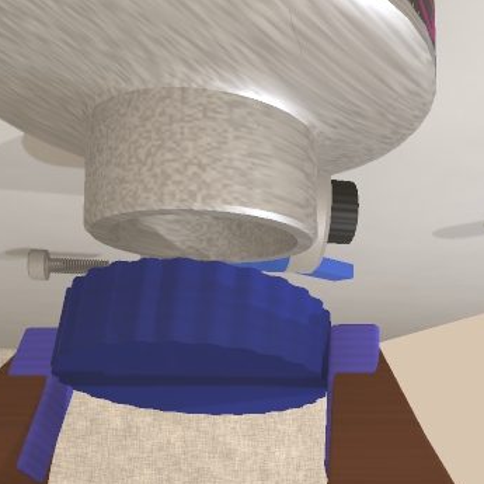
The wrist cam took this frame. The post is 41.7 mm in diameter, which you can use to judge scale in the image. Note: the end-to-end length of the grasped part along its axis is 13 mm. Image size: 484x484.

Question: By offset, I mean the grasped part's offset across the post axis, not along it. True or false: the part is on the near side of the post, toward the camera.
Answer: False
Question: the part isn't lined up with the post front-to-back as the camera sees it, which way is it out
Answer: back, away from the camera
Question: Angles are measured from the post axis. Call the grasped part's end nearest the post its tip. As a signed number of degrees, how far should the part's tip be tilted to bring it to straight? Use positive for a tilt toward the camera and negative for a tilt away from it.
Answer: +16°
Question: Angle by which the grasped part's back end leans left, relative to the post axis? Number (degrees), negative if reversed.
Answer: 5
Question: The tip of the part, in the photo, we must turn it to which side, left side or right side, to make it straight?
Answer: left
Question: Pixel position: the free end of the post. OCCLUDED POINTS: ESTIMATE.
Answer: (206, 241)
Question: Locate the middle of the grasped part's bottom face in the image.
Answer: (205, 318)
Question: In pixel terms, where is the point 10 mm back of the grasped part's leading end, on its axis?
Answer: (200, 368)
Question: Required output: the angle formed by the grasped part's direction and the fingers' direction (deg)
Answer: 13
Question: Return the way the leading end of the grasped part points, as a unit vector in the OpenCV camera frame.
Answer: [0.00, -0.93, 0.37]
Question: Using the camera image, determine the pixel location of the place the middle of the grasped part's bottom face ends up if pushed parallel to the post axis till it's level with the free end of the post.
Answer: (206, 243)
